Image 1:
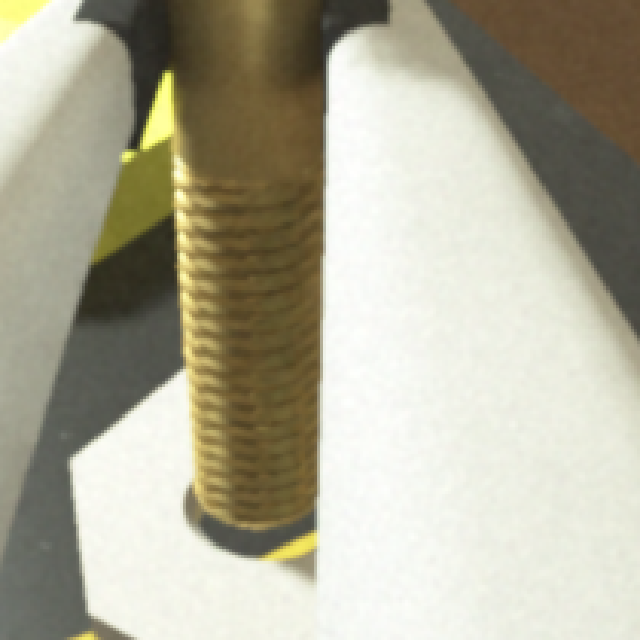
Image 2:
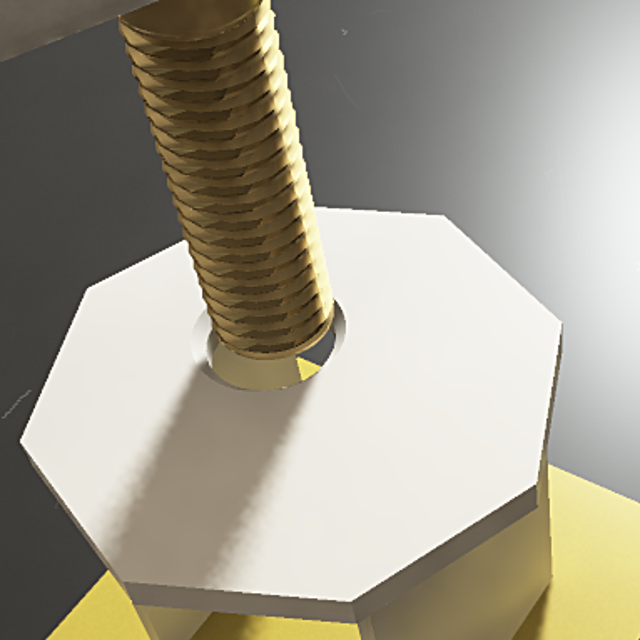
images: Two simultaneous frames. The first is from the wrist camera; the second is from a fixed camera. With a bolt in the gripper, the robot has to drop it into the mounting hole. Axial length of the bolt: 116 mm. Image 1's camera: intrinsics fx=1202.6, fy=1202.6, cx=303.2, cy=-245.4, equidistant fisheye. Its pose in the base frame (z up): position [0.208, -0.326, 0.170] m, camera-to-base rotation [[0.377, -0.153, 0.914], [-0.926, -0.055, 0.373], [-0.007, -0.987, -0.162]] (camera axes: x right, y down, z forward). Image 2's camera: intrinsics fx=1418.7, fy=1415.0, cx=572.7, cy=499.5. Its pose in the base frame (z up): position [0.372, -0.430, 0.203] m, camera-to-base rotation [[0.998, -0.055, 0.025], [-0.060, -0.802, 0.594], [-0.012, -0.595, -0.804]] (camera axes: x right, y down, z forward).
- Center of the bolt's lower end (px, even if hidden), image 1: [260, 486]
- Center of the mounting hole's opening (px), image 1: [266, 502]
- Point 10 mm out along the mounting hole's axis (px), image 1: [264, 456]
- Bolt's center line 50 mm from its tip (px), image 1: [250, 214]
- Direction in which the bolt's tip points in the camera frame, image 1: [0.01, 0.99, 0.16]
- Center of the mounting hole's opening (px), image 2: [268, 333]
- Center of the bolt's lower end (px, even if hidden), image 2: [274, 318]
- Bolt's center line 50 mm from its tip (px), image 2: [206, 57]
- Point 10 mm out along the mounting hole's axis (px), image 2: [256, 289]
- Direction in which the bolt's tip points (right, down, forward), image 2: [0.01, 0.59, 0.80]
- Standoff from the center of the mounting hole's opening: 1.9 mm
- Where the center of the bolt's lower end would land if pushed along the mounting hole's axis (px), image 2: [276, 326]
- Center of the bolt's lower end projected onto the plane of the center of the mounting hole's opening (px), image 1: [260, 495]
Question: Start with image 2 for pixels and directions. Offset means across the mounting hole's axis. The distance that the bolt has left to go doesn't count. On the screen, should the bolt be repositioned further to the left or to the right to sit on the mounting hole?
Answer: It should be repositioned further to the left.
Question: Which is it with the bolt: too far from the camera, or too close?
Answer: Too far from the camera, 1.1 mm.
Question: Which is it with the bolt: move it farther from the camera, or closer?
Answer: Move it closer to the camera, 1.1 mm.
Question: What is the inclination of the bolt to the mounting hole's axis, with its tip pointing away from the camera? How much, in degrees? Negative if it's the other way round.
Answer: 0.0
